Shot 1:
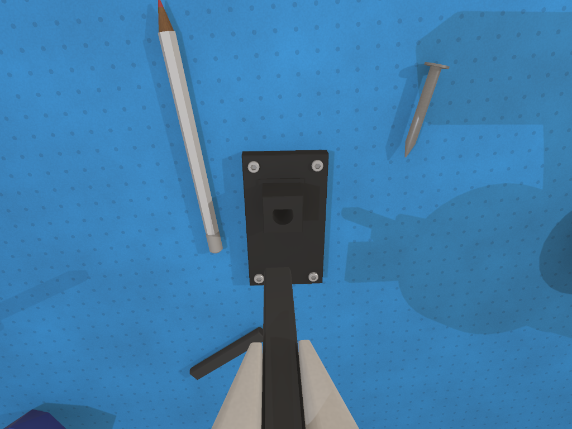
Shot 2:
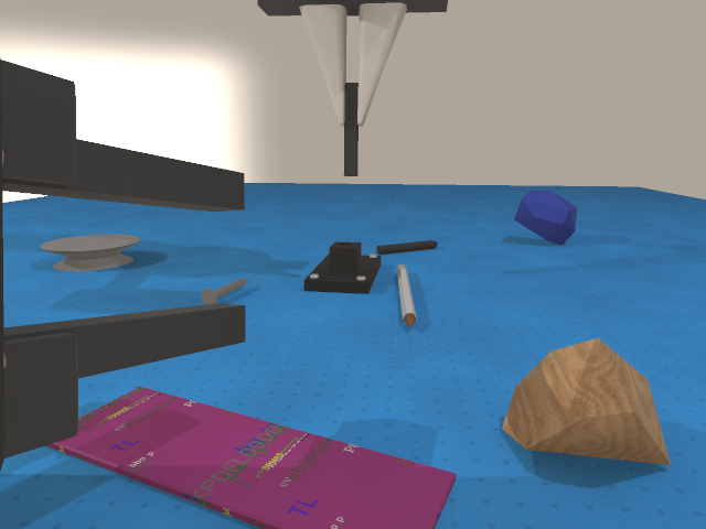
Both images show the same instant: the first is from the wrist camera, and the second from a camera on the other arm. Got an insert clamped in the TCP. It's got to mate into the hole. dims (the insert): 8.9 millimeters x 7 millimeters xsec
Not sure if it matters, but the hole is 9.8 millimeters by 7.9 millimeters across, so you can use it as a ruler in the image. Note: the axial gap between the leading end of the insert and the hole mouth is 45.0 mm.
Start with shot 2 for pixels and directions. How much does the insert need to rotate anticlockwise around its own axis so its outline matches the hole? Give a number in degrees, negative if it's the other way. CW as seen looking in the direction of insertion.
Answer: -0.9
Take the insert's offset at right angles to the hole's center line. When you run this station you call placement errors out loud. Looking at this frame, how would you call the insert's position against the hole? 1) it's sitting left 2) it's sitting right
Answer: 2
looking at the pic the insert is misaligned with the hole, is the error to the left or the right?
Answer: to the right
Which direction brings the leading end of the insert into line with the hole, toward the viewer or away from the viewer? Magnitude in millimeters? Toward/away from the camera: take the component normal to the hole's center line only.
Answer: 1.1 mm away
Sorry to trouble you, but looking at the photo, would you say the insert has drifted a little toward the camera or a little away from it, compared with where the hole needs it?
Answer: toward
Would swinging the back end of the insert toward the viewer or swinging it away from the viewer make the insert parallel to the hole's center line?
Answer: Toward
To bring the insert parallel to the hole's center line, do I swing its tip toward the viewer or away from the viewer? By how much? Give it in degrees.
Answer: 3.6° away
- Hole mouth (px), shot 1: x=282, y=215
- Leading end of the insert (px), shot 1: x=277, y=272
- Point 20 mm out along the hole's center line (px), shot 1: x=284, y=236
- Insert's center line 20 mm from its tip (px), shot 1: x=279, y=317
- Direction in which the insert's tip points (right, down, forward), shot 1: [-0.05, -0.48, 0.87]
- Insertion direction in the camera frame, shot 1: [-0.05, -0.43, 0.90]
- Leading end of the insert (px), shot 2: x=350, y=176
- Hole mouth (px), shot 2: x=345, y=244
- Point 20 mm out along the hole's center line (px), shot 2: x=345, y=214
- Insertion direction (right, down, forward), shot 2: [0.00, 0.97, 0.22]
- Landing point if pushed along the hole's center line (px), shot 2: x=350, y=244
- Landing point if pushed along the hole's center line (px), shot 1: x=274, y=214
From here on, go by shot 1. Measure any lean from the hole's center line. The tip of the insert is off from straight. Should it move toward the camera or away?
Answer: away
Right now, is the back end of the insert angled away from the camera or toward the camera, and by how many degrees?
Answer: Away from the camera, 3.6 degrees
